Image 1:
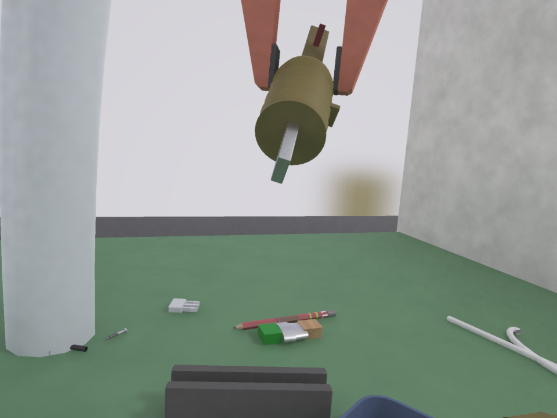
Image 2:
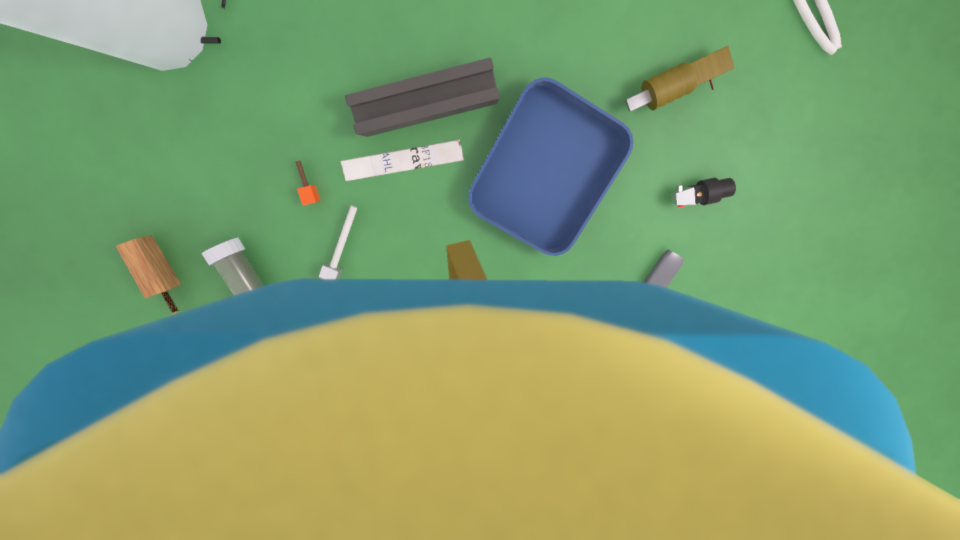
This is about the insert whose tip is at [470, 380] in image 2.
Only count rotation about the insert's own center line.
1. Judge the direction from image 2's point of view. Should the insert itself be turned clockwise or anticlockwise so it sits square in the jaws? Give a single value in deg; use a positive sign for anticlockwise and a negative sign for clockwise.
-18
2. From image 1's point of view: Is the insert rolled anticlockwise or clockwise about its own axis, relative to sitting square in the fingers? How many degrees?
18° clockwise
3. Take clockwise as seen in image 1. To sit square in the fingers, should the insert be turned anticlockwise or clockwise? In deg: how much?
18° anticlockwise
